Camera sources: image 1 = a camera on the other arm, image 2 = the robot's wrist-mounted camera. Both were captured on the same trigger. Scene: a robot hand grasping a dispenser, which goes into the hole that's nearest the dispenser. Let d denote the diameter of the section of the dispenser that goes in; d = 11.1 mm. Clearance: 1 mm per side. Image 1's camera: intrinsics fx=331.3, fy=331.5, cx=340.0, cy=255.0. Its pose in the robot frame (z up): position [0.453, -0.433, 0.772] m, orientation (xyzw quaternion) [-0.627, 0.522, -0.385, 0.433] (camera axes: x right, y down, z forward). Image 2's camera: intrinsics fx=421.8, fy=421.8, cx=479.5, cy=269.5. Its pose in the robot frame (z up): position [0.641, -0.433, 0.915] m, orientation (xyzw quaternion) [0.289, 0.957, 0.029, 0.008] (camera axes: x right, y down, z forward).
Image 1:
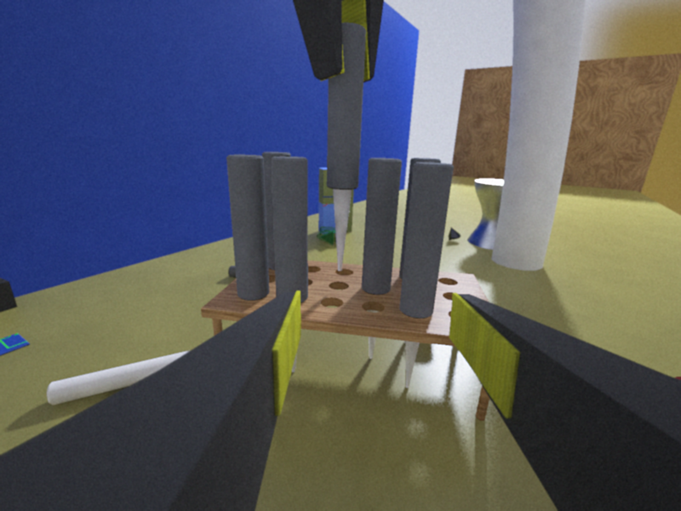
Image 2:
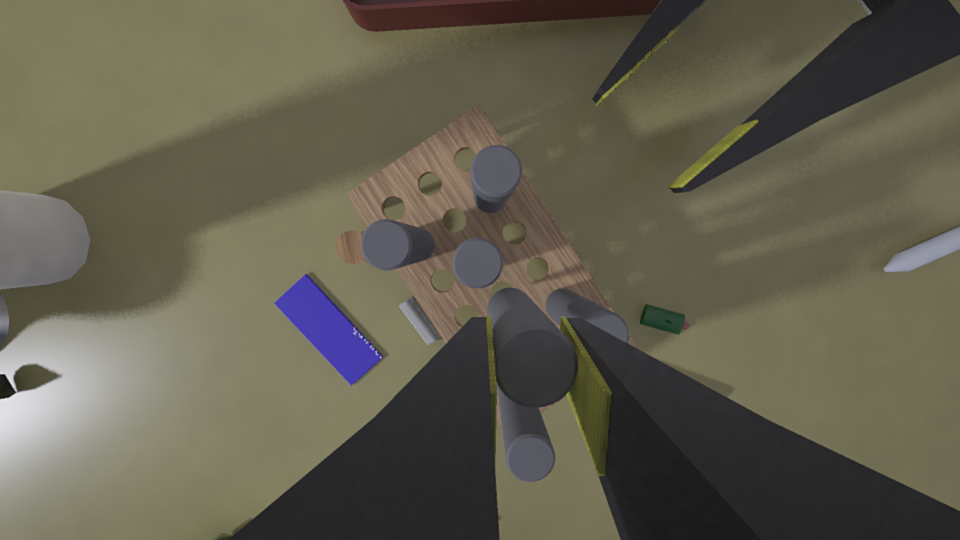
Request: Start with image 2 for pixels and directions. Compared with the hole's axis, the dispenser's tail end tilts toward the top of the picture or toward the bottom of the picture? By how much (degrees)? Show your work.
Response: Tip at x=502, y=294
50 mm back along its center line: x=509, y=309
If it were straight, that would be at x=509, y=309
The difference has a component of 0.0 px toward the top of the picture
At about 2.44 px/mm, that's 0.0 / 2.44 = 0.0 mm
Its tail end leans asin(0.0 / 50) = 0° that way
So: 0°
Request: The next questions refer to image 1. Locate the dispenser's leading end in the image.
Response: x=339, y=270
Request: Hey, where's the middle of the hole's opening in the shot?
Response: x=338, y=285
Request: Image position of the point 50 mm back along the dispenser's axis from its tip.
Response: x=342, y=190
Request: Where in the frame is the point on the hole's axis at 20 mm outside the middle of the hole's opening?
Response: x=339, y=256
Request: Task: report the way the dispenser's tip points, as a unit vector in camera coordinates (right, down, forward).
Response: [-0.03, 0.94, 0.33]
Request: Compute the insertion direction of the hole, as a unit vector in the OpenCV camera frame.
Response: [-0.03, 0.94, 0.33]
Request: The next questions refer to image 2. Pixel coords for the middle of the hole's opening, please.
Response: x=502, y=292
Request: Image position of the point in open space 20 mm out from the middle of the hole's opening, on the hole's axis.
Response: x=504, y=297
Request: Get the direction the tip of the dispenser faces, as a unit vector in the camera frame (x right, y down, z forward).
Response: [0.00, -0.06, 1.00]
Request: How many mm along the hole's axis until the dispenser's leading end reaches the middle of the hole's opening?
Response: 10.7 mm
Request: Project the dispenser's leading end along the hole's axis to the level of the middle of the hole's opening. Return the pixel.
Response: x=501, y=292
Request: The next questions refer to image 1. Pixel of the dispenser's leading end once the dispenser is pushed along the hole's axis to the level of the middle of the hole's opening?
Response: x=339, y=285
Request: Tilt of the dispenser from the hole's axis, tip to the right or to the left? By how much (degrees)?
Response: 0°
